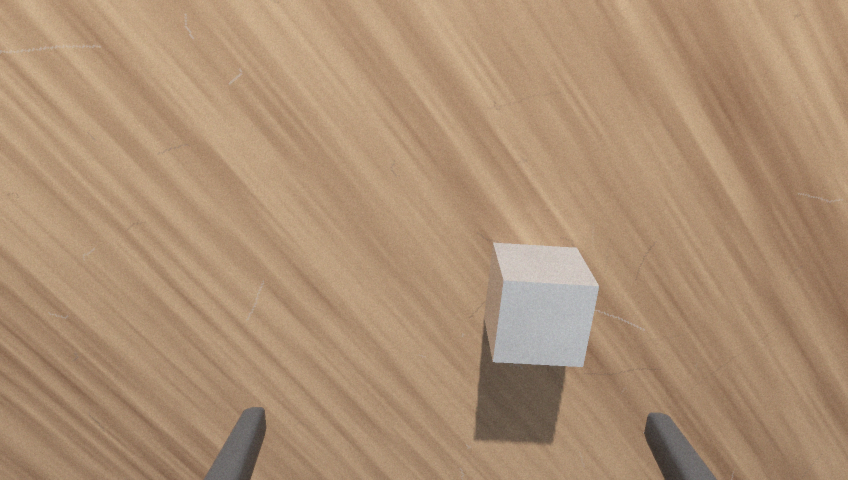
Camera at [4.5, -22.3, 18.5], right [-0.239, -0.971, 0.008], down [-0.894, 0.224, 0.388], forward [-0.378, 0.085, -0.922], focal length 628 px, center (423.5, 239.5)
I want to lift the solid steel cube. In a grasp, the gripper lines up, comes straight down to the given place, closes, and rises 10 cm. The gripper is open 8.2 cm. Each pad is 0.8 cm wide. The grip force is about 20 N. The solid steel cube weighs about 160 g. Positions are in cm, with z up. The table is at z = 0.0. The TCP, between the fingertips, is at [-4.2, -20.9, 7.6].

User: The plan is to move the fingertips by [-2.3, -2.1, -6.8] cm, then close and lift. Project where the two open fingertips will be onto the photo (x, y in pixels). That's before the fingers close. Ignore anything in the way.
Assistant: [398, 324] and [649, 328]

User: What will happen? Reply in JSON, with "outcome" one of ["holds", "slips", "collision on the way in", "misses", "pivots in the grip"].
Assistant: {"outcome": "holds"}

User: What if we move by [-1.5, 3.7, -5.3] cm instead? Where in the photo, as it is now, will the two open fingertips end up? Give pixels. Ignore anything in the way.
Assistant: [207, 368] and [474, 372]

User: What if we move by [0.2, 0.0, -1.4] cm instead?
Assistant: [276, 375] and [625, 380]
